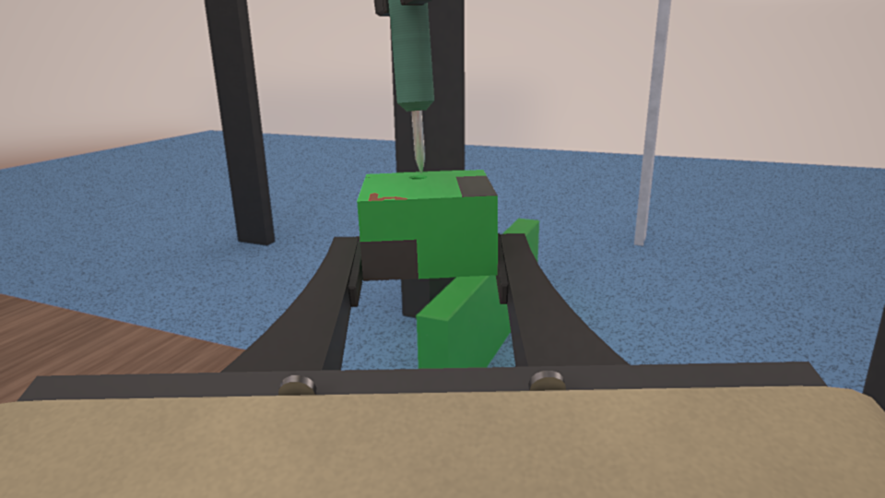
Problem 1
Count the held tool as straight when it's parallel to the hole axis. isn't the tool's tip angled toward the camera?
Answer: yes
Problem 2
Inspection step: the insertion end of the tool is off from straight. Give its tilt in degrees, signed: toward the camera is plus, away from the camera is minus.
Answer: 6°
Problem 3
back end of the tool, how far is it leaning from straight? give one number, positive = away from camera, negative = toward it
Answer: +6°
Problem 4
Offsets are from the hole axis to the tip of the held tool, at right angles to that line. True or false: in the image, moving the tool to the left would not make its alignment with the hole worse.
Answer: True
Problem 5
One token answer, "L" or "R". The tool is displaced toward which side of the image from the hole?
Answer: R
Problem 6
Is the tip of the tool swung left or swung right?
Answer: It's swung right.
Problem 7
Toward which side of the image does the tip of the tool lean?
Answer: Right
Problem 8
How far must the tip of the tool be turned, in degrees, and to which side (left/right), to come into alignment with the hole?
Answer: 2 degrees, left
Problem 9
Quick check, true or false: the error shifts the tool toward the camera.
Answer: False
